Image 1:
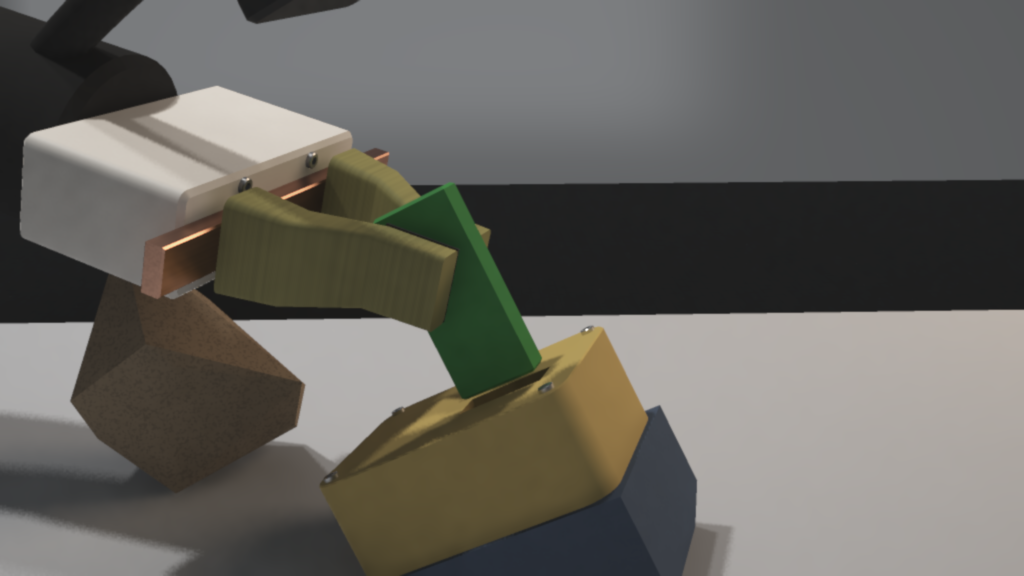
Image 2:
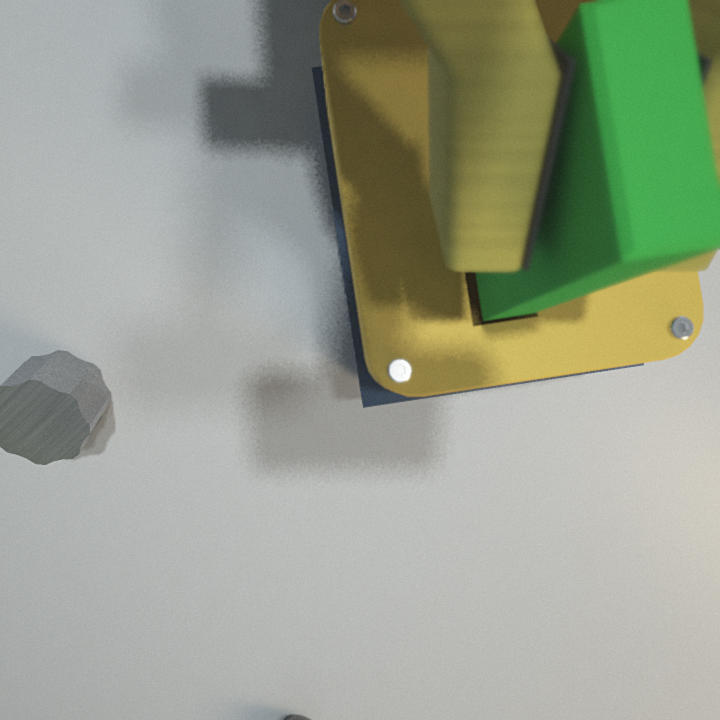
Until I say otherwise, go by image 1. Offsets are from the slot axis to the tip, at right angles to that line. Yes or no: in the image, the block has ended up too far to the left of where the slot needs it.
No
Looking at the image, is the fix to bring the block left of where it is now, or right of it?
The fix is to bring it left.
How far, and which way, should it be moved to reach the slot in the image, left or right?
0.7 mm left
